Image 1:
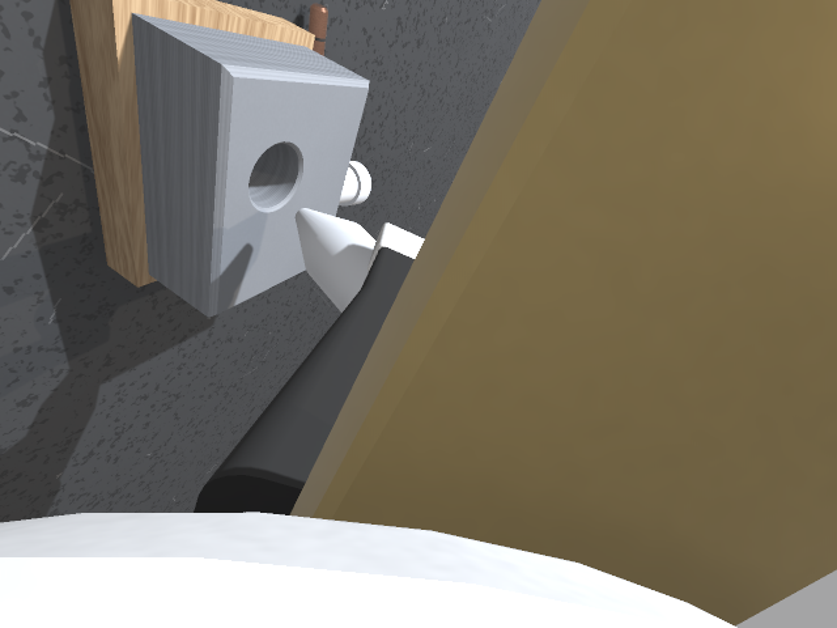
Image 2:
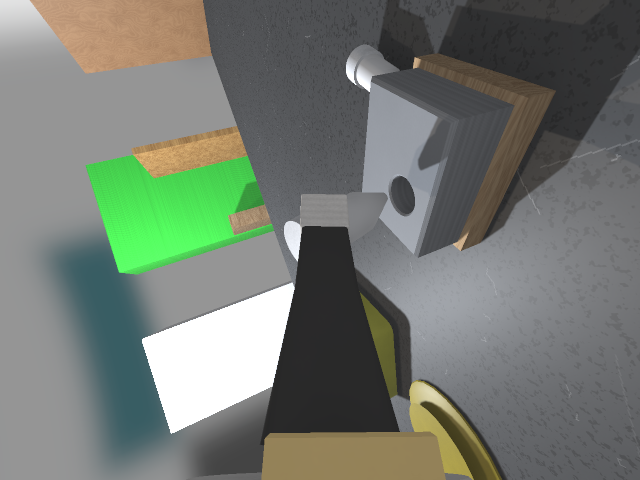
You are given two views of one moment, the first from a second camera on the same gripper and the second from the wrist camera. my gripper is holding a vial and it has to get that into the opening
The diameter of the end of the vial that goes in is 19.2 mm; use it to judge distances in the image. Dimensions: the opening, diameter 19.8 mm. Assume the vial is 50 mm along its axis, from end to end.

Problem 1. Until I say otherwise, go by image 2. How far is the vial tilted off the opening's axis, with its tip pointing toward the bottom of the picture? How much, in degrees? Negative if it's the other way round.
-10
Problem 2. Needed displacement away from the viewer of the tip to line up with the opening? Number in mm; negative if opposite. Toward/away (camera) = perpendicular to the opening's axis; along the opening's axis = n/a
4.8
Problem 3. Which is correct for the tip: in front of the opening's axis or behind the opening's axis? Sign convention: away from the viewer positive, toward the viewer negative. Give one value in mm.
-4.8
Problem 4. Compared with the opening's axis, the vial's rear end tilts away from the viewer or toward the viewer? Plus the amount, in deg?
15 degrees toward
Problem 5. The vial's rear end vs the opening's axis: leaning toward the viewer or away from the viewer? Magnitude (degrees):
15 degrees toward
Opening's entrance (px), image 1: (277, 178)
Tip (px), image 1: (302, 215)
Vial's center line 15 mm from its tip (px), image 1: (331, 246)
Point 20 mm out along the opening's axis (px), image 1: (332, 212)
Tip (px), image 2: (383, 197)
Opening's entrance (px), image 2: (401, 195)
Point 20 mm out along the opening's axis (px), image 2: (366, 206)
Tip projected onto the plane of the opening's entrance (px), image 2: (405, 190)
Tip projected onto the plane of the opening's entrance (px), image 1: (270, 194)
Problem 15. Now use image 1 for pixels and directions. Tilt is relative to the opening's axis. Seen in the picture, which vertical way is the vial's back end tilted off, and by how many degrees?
Down, 11°
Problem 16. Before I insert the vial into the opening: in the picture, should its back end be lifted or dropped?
Lifted
